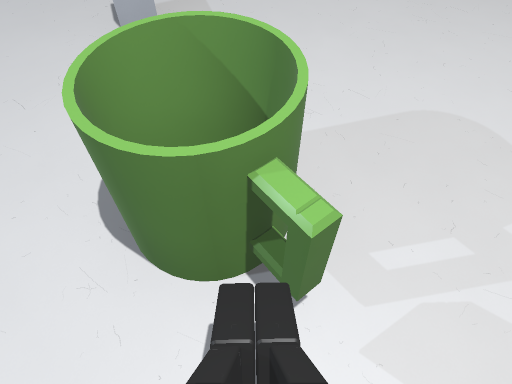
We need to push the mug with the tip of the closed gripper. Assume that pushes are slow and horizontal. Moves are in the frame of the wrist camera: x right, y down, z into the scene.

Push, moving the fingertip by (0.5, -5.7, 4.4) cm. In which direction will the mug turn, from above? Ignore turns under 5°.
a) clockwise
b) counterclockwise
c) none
b

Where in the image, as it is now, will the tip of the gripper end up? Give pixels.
(266, 144)

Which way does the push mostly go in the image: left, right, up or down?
up

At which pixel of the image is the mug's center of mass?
(212, 170)

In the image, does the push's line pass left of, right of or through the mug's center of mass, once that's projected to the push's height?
Right of it

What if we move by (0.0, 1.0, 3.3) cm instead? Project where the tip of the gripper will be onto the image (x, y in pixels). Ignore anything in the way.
(255, 313)

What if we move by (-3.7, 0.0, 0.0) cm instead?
(127, 317)

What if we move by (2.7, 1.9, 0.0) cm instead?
(348, 383)

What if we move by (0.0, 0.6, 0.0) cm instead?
(254, 339)
